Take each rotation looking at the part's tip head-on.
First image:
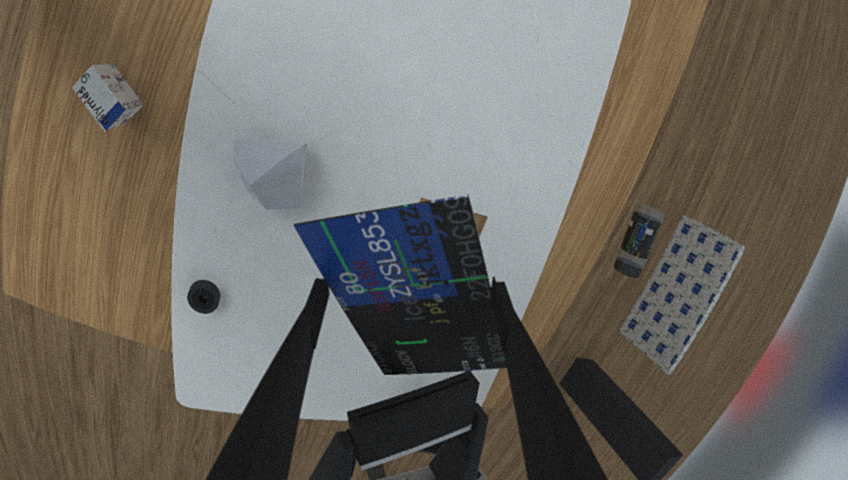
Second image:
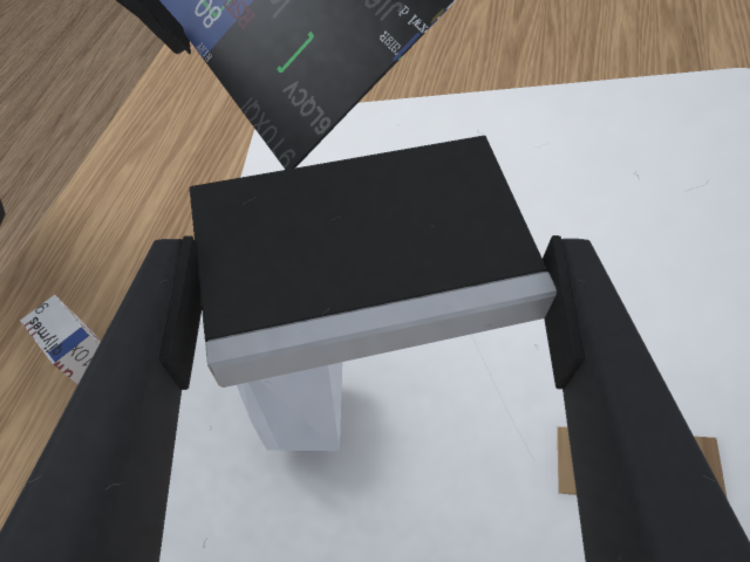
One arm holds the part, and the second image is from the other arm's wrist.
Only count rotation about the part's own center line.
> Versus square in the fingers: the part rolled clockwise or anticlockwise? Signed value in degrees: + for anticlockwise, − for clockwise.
+7

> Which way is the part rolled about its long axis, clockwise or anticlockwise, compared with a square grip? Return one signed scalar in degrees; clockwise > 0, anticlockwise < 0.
-7
